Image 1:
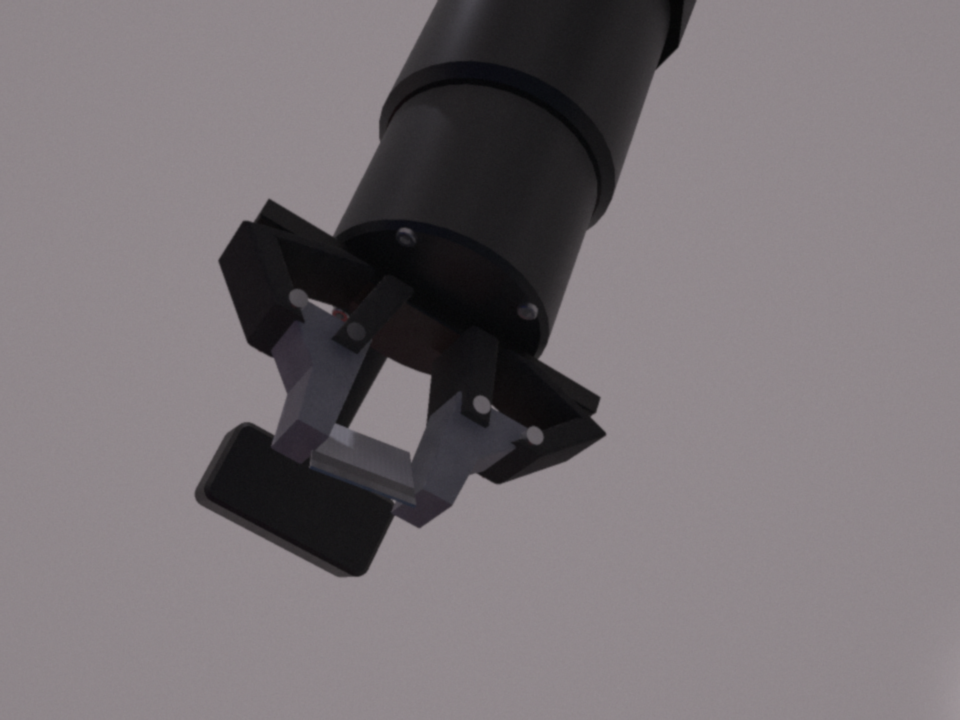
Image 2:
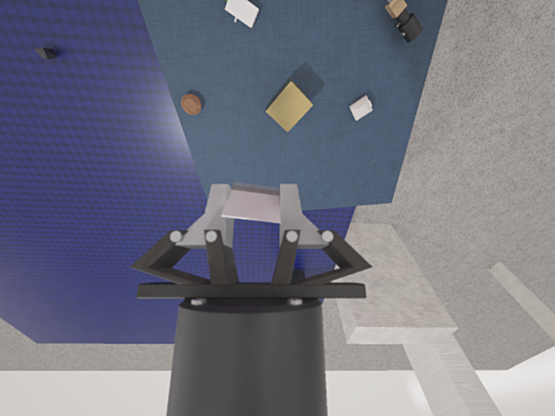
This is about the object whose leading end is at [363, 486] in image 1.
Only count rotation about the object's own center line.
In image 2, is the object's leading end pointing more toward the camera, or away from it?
away
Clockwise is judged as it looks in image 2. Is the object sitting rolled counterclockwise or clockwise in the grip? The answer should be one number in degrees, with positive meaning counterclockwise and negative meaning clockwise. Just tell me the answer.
-9
